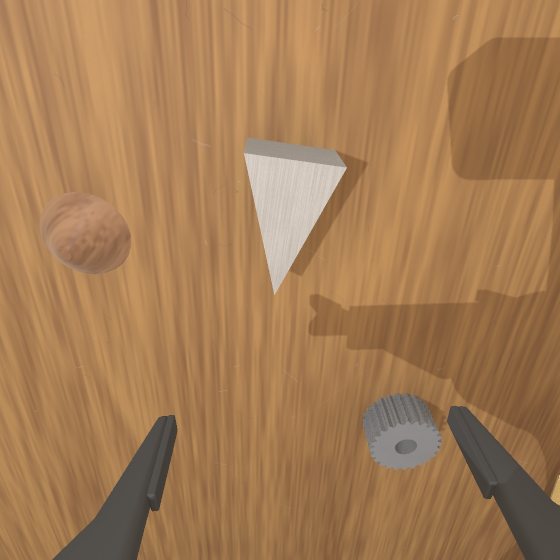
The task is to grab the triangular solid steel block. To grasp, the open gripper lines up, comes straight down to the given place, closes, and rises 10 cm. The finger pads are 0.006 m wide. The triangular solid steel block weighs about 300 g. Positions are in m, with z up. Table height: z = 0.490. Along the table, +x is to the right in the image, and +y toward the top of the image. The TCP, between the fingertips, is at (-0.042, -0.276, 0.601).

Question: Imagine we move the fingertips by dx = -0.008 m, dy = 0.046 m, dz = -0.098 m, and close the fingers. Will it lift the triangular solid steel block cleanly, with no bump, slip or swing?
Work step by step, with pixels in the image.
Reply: Open fingertips: (188, 166) and (364, 162)
Their height above the table: 0.013 m
Way in: clear.
The fingers overlap it by 0.019 m from their tips.
Width at the pads: 0.037 m
Once gripped, the pads press on it about 20° from head-on.
Weight: about 300 g
Center of mass: (286, 198), 0.016 m horizontally from the middle of where it's gripped
The pads can hold that.
Answer: Yes
